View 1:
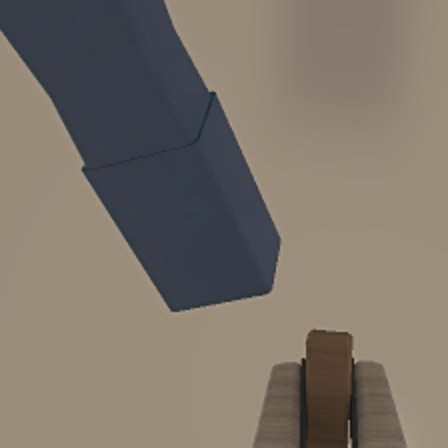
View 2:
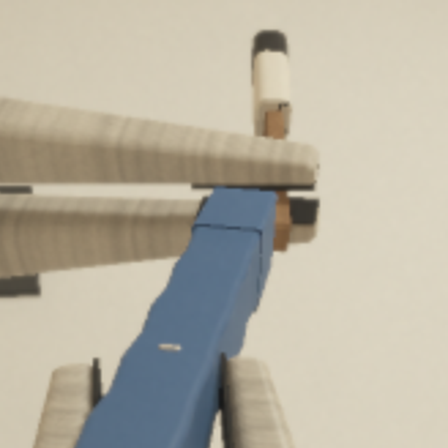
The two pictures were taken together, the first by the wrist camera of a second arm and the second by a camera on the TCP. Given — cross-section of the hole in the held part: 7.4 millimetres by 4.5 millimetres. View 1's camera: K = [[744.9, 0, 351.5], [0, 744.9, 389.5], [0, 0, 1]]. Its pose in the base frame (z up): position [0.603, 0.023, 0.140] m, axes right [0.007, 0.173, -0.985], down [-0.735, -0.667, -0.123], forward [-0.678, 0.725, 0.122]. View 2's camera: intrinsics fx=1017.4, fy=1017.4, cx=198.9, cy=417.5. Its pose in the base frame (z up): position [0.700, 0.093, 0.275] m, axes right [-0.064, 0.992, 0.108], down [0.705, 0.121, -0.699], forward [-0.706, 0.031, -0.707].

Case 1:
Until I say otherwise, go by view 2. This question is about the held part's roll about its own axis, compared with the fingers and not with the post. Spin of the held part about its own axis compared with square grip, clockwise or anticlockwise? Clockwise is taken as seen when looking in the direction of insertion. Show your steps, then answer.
Across its leading end, its midline runs from x=211, y=225 to x=274, y=230
Square in the fingers, that would run from x=211, y=227 to x=274, y=229
So it's rolled about 3° clockwise
Final answer: clockwise
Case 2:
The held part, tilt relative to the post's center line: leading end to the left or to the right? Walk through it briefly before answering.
Leading end at x=242, y=228
50 mm back along its center line: x=194, y=339
If it were straight, that would be at x=245, y=431
The difference has a component of 44.7 px to the left
At about 7.05 px/mm, that's 44.7 / 7.05 = 6.3 mm
Its back end leans asin(6.3 / 50) = 7° that way, so its leading end points to the right
Final answer: right
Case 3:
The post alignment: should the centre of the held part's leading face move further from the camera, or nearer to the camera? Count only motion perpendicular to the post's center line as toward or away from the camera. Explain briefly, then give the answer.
View 2: leading end at x=242, y=228, post at x=279, y=240
View 1: leading end at x=227, y=275, post at x=329, y=335
Let g be the gap along the axis, d the offset away from view 2's camera, and s the offset to the right in view 2
s ≈ -6.8 mm
In view 2 it looks -2.6 mm out along the axis: 0.59 g + 0.8 d + 0.02 s = -2.6
In view 1 it looks 7.6 mm out along the axis: 0.81 g + 0.59 s = 7.6
Solving: g = 14.3 mm, d = -13.7 mm
Final answer: further
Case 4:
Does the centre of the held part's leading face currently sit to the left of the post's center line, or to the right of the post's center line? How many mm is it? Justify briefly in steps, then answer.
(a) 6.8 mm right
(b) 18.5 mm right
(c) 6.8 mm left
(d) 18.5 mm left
Leading end at x=242, y=228, post at x=279, y=240
Gap along the axis ≈ 14.3 mm
Pushed straight on, it lands at x=242, y=183
Its miss has a component of 34.9 px to the left
Scale that way ≈ 5.16 px/mm
Offset = 34.9 / 5.16 = 6.8 mm
Final answer: c
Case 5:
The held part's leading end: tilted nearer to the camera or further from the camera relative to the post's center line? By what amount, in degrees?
18 degrees further
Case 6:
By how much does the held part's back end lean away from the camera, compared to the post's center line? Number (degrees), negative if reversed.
-18
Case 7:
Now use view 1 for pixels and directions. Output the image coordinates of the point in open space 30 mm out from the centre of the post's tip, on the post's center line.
x=332, y=143
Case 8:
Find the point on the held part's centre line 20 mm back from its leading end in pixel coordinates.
x=156, y=144
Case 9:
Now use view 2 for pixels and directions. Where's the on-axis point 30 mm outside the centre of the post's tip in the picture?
x=284, y=341
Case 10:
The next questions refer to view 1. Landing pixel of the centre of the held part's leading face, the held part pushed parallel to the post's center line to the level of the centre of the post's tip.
x=234, y=360
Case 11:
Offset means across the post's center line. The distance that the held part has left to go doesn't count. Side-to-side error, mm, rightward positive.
-14.1 mm
